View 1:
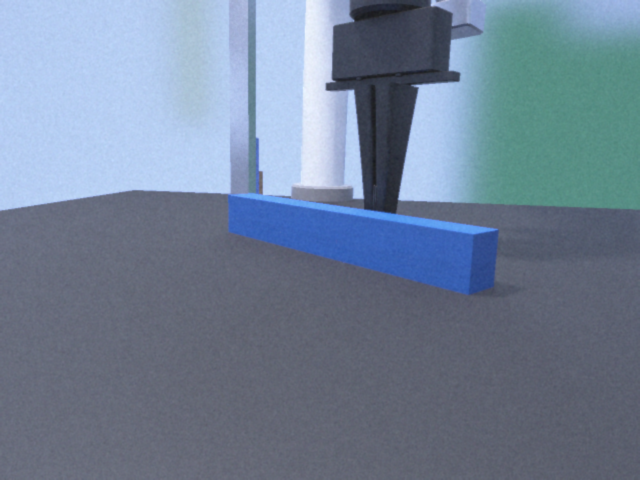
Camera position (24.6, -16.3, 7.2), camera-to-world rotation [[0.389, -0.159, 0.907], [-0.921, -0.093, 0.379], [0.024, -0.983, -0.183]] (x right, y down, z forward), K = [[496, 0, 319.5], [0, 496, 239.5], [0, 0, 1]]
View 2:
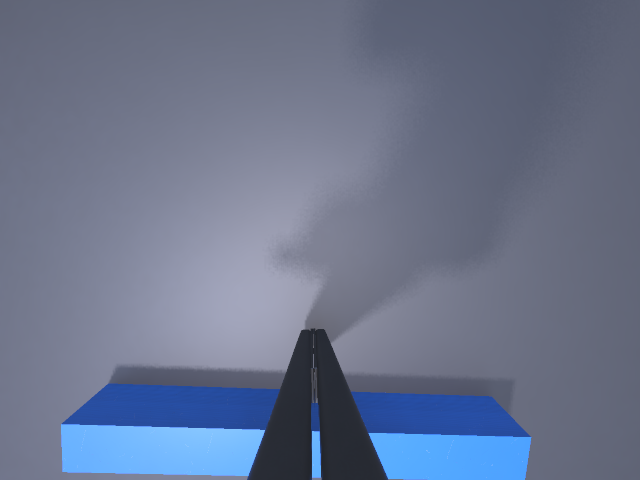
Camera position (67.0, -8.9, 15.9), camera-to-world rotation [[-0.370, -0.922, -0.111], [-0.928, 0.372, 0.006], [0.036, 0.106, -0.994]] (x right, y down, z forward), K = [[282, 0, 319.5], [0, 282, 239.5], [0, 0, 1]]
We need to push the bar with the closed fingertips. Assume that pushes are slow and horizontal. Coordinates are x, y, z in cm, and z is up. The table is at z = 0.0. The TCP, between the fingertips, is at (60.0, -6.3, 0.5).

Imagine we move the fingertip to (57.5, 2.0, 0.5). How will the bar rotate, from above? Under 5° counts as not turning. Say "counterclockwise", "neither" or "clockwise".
counterclockwise
